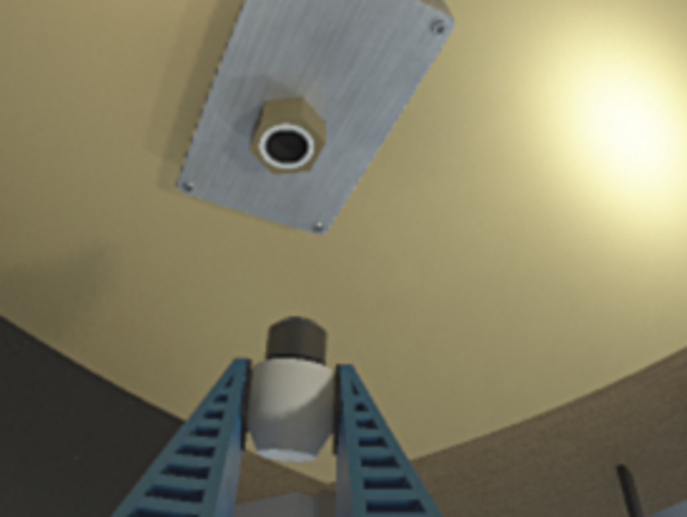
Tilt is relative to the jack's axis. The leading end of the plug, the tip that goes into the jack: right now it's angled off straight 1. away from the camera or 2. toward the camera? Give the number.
2
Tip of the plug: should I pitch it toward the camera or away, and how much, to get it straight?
Away, 11°
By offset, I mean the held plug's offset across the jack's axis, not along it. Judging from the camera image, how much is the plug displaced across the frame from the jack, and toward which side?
6 mm toward the right
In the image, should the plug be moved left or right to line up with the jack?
Left
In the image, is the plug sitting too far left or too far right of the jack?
Right
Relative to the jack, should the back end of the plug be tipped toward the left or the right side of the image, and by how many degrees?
Toward the right side, 3 degrees
